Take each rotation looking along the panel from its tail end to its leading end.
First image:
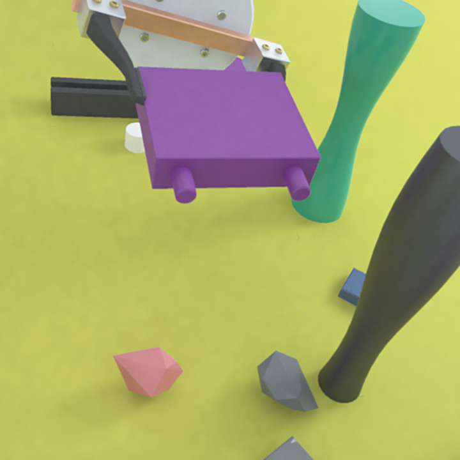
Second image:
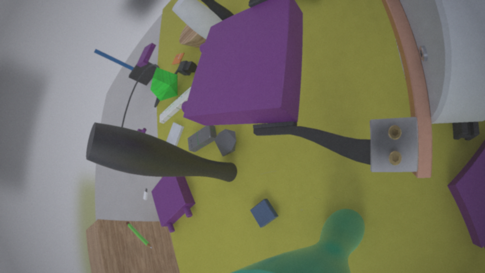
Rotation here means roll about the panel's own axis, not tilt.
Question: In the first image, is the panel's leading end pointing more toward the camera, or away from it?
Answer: Toward

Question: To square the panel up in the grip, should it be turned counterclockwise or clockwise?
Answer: Counterclockwise

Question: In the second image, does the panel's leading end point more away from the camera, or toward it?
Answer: Away

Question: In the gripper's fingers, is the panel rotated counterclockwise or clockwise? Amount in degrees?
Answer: Clockwise, 13.8 deg
